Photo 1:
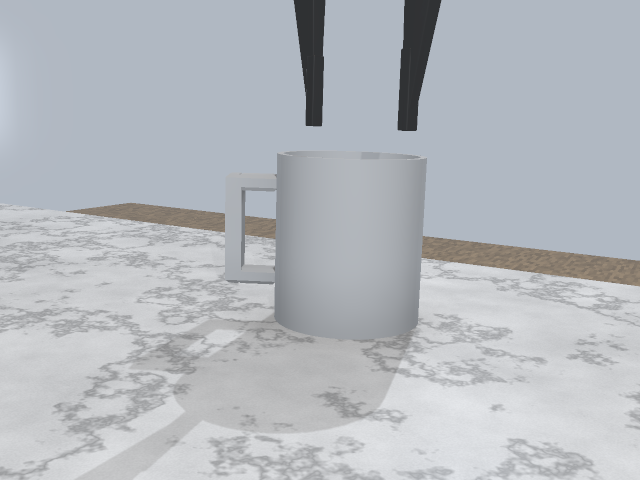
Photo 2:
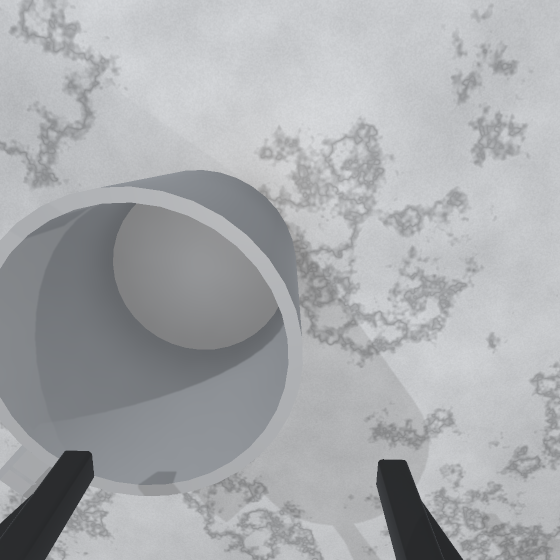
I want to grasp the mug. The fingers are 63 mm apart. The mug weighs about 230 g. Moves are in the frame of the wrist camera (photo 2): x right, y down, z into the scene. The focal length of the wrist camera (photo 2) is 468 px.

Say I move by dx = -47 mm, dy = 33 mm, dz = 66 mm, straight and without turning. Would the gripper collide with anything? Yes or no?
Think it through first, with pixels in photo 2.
Path of the gripper's tip: [234, 468] to [122, 483]
Height above the table: 106 mm to 51 mm
After 25 mm, a finger hits the mug at [68, 473].
Answer: Yes

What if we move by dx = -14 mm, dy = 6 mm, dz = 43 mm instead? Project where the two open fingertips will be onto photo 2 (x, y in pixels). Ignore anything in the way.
[104, 428] and [304, 434]
